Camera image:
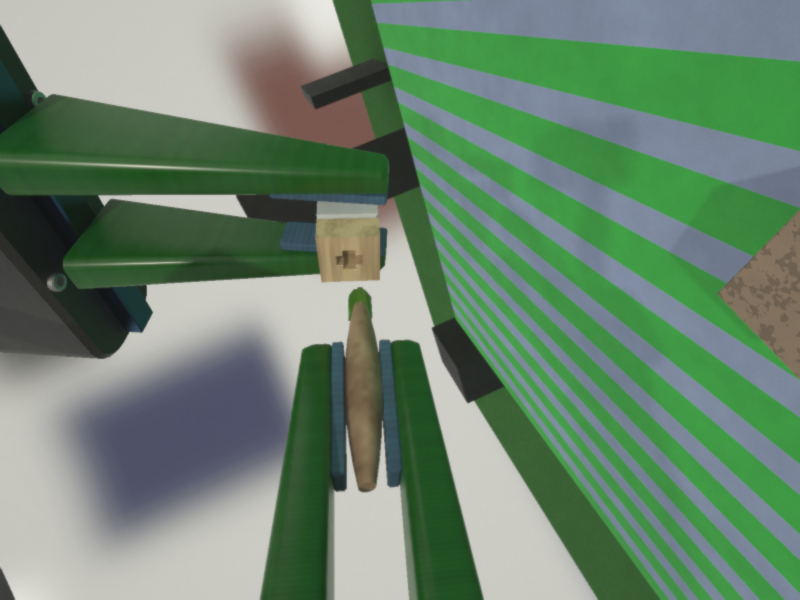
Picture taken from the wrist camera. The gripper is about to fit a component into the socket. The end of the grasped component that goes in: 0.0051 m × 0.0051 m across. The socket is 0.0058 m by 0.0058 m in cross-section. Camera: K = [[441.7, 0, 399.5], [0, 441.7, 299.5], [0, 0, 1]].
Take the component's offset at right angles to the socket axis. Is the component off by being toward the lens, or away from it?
Away from the lens, 7.5 mm.
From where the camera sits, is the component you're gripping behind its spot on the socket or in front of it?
Behind
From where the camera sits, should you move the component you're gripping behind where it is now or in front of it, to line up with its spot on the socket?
In front
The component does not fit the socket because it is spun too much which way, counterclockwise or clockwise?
clockwise
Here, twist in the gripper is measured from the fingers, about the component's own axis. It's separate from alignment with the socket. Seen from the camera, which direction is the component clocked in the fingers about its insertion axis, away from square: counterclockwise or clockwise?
clockwise
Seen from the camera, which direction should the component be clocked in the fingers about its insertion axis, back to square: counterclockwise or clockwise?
counterclockwise
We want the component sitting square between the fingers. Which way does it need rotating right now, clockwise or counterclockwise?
It needs rotating counterclockwise, by 9.7°.
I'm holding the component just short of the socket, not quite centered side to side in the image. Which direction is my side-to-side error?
Rightward.
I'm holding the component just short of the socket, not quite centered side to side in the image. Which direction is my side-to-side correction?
Leftward.
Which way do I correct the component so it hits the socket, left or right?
left
